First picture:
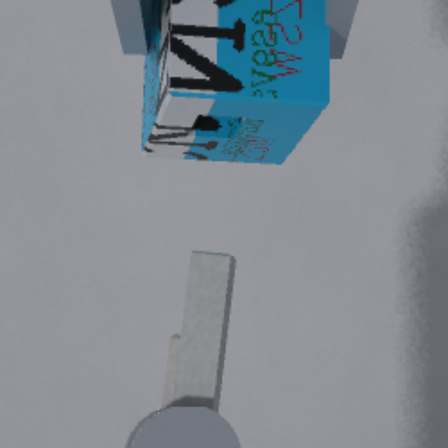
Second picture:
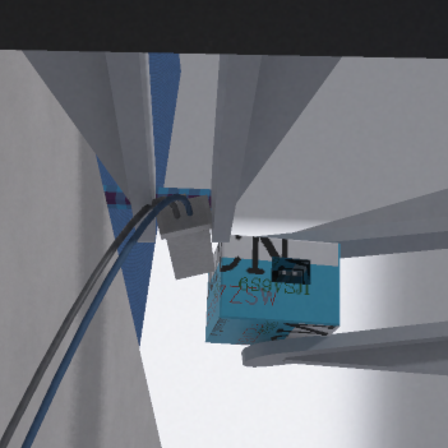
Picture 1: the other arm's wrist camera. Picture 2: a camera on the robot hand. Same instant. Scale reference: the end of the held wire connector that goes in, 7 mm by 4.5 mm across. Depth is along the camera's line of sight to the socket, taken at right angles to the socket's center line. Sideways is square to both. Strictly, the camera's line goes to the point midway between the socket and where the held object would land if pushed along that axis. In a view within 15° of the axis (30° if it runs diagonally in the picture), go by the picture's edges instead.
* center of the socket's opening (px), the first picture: (216, 127)
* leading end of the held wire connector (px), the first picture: (214, 253)
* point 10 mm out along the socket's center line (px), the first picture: (214, 220)
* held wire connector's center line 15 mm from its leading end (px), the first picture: (198, 387)
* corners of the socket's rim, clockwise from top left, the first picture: (198, 114), (246, 117), (233, 138), (187, 135)
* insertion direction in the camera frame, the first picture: [-0.02, -0.94, 0.34]
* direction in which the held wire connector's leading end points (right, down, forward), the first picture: [0.10, -0.98, 0.19]
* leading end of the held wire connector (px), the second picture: (192, 264)
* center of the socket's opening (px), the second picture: (291, 270)
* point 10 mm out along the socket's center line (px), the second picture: (302, 254)
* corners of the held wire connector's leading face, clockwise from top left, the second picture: (170, 257), (209, 248), (215, 271), (175, 280)
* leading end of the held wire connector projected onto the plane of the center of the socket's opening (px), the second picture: (187, 279)
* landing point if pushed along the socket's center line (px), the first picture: (215, 176)
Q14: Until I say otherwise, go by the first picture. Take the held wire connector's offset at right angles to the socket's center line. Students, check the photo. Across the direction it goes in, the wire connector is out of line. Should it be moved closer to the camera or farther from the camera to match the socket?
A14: Closer
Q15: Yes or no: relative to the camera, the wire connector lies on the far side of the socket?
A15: Yes
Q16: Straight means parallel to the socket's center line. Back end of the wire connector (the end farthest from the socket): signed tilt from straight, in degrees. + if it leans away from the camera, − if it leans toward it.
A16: 10°
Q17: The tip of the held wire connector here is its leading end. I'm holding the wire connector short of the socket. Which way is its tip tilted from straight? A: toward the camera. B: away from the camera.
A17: A
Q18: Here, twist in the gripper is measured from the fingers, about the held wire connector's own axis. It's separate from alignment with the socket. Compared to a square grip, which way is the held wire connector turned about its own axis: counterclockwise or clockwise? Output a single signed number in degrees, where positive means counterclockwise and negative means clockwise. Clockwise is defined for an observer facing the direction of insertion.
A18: 12
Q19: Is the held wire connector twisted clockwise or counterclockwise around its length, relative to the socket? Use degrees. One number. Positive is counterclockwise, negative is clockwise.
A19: 15
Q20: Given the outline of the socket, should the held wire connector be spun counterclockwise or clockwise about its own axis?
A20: clockwise
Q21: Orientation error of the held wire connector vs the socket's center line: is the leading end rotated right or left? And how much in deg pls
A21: right, 6 degrees
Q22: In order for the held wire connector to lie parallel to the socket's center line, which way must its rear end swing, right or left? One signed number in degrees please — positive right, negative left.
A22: 6
